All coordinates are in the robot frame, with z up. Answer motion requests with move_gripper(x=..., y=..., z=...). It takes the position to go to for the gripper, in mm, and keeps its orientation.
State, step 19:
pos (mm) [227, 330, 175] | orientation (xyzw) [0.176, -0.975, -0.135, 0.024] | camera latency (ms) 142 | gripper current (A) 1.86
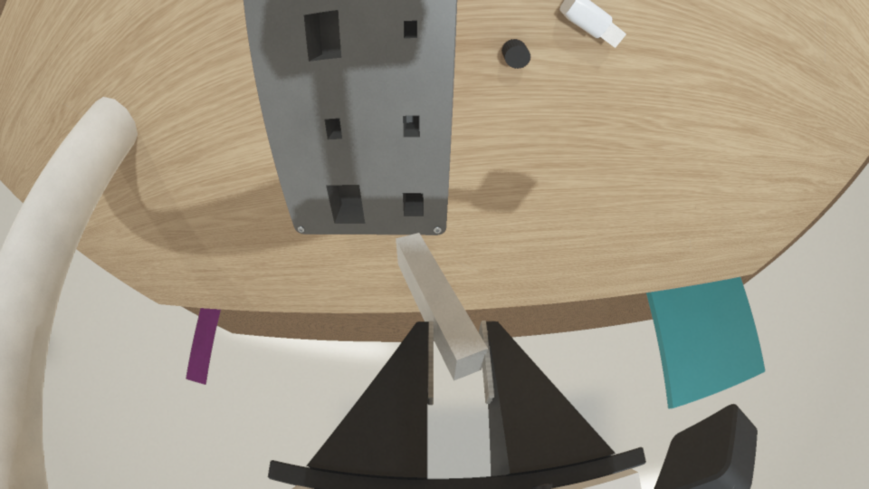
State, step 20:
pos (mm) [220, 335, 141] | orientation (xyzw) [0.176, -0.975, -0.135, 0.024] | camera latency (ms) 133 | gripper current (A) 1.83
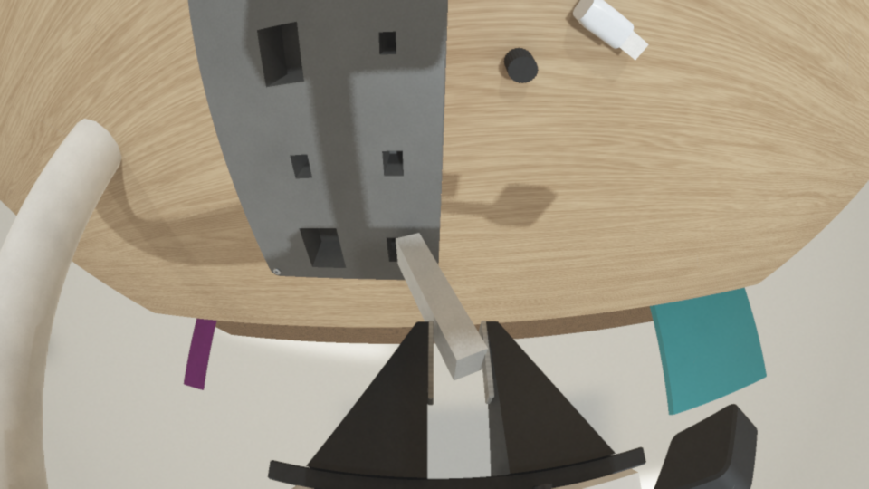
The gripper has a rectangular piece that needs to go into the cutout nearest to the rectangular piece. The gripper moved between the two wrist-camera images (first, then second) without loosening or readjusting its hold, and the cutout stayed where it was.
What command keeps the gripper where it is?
move_gripper(x=220, y=335, z=141)
